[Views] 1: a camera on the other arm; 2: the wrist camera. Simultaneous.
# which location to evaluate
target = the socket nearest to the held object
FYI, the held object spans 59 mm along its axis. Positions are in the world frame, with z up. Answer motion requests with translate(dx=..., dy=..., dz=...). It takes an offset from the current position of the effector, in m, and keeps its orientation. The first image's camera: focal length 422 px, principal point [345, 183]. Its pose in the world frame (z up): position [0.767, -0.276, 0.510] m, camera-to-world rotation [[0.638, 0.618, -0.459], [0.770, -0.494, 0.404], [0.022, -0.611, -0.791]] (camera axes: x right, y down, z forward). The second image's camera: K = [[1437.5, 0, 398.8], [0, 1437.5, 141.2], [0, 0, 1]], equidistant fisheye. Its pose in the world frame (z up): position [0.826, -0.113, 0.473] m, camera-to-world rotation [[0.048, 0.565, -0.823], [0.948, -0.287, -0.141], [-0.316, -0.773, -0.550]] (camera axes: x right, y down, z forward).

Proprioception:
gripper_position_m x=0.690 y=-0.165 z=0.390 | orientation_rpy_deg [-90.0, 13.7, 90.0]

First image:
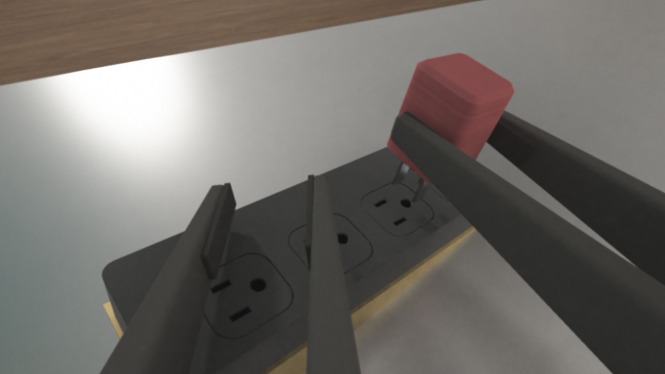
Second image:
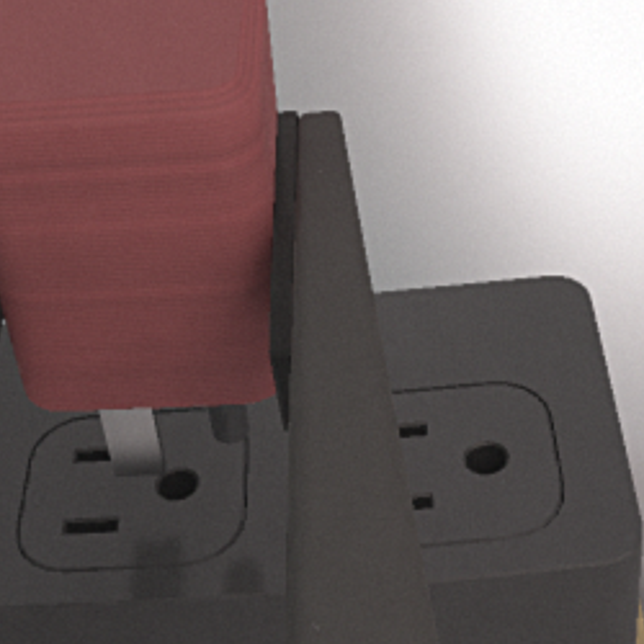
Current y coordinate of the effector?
-0.165 m
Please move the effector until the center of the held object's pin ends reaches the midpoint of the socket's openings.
translate(dx=0.001, dy=-0.010, dz=-0.006)
